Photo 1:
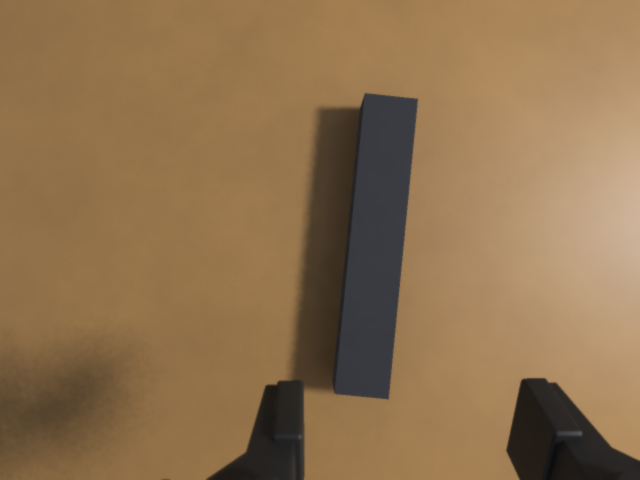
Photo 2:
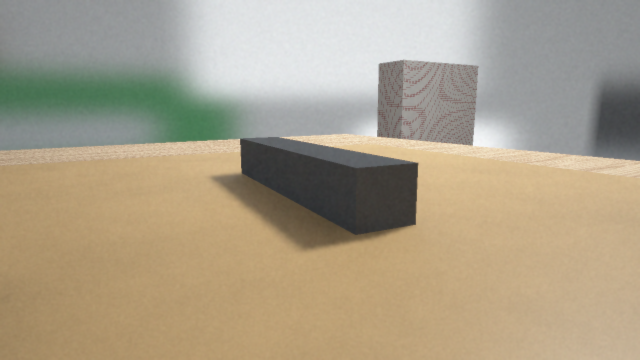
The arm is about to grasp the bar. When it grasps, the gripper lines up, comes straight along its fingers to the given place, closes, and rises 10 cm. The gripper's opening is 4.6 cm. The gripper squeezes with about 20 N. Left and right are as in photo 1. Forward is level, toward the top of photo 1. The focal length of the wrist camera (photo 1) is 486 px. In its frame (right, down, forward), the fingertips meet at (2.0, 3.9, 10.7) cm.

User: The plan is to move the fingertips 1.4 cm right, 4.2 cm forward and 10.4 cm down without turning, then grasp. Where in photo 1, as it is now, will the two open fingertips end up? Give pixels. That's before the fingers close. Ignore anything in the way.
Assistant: (339, 239) and (444, 239)

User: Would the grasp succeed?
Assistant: No
